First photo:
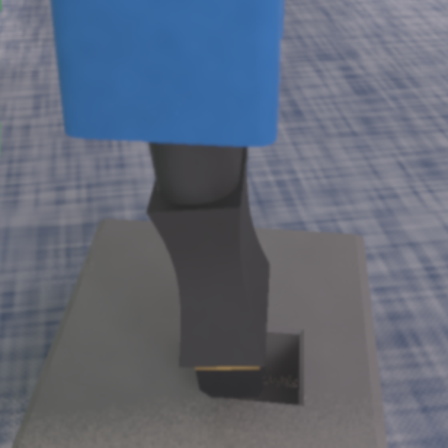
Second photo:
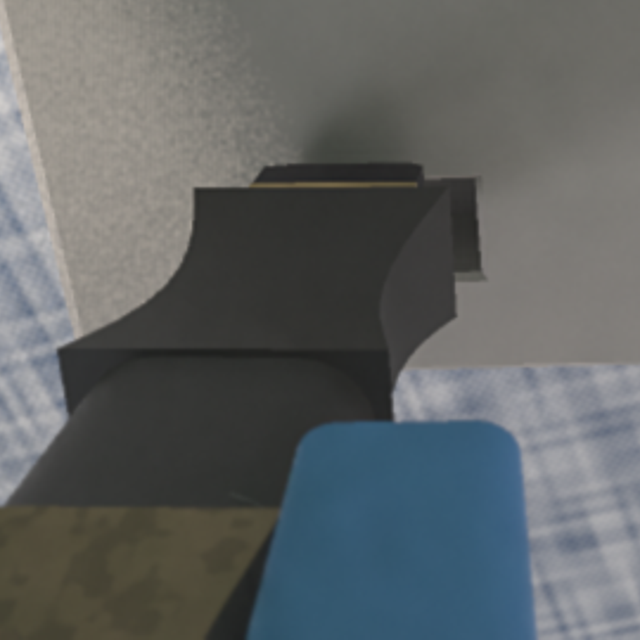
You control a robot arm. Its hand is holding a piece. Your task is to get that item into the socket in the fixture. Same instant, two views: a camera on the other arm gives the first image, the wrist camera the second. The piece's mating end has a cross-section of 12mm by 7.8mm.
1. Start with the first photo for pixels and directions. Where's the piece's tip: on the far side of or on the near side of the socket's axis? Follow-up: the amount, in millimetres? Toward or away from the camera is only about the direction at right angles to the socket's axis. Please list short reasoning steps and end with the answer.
The first photo: tip at (237, 370), socket at (265, 361)
The second photo: tip at (355, 198), socket at (396, 231)
Let g be the gap along the axis, d the offset away from the first photo's camera, and s the offset to the right in the first photo
s ≈ -3.7 mm
In the first photo it looks -1.2 mm out along the axis: 0.74 g + 0.68 d + 0.01 s = -1.2
In the second photo it looks -3.6 mm across the axis (right is positive): 0.95 d + 0.31 s = -3.6
Solving: g = 0.8 mm, d = -2.6 mm
=> Near side, 2.6 mm

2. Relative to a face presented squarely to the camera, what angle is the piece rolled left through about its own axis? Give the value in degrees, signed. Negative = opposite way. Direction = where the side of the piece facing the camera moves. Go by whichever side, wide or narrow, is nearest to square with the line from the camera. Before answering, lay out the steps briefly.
Across its tip, its midline runs from (214, 370) to (260, 369)
Square to the camera, that would run from (214, 373) to (259, 366)
So it's rolled about 11° left
=> 11

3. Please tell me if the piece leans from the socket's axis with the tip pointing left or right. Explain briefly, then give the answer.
Tip at (237, 370)
30 mm back along its center line: (203, 175)
If it were straight, that would be at (239, 168)
The difference has a component of 35.1 px left
At about 8.75 px/mm, that's 35.1 / 8.75 = 4.0 mm
Its tail end leans asin(4.0 / 30) = 8° that way, so its tip points right
=> Right

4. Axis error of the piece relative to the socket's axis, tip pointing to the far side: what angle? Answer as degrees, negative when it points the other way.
3

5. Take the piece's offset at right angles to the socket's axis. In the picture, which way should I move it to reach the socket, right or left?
right

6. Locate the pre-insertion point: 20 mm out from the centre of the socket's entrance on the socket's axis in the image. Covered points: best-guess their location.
(269, 234)

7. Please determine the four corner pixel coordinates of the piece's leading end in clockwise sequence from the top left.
(217, 344), (261, 343), (258, 397), (211, 397)

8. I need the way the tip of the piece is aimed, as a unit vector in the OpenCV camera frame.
[0.16, 0.89, 0.42]

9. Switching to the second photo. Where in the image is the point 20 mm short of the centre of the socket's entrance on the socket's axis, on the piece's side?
(359, 397)

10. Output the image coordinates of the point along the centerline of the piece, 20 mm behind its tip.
(287, 325)

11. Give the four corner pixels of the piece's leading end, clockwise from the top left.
(294, 163), (411, 162), (416, 233), (301, 233)

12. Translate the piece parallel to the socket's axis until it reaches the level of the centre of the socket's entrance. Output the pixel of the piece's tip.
(357, 193)

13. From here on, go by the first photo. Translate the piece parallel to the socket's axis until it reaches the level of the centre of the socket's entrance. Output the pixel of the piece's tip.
(237, 374)

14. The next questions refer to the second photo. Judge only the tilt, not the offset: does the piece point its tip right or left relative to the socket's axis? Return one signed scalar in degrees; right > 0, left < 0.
5

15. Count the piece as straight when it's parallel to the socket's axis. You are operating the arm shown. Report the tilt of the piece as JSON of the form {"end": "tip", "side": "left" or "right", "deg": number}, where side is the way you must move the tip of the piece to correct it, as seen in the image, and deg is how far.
{"end": "tip", "side": "left", "deg": 5}
